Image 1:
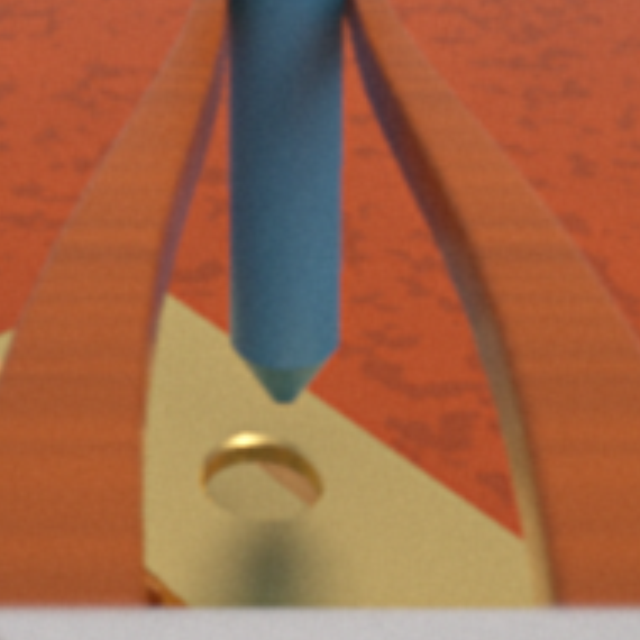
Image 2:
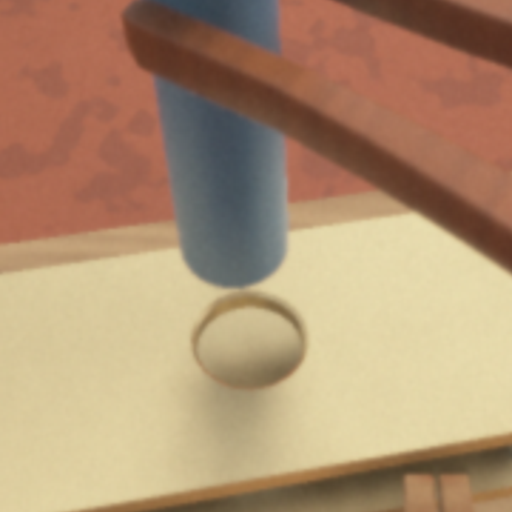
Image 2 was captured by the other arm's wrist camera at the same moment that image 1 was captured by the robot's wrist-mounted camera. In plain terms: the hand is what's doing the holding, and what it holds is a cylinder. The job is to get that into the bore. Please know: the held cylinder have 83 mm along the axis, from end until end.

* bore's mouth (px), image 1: (262, 476)
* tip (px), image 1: (283, 396)
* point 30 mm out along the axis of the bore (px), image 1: (274, 266)
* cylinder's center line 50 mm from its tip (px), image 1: (286, 30)
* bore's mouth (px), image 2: (250, 338)
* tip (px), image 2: (238, 278)
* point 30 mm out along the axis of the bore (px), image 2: (248, 208)
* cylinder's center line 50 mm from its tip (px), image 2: (212, 21)
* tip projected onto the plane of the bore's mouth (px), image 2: (238, 316)
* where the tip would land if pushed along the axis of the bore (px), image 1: (280, 460)
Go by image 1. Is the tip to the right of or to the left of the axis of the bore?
right
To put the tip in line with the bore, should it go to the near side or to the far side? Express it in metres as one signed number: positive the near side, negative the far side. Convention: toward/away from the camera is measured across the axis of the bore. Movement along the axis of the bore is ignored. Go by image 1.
0.0034
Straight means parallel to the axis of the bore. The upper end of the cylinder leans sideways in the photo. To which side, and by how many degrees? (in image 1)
Left, 3°
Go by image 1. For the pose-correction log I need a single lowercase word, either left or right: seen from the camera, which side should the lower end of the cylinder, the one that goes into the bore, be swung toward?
left
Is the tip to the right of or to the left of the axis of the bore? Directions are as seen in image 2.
left
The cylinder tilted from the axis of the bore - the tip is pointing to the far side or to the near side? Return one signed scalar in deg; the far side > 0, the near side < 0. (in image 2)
2
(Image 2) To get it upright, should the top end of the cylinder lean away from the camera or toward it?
away
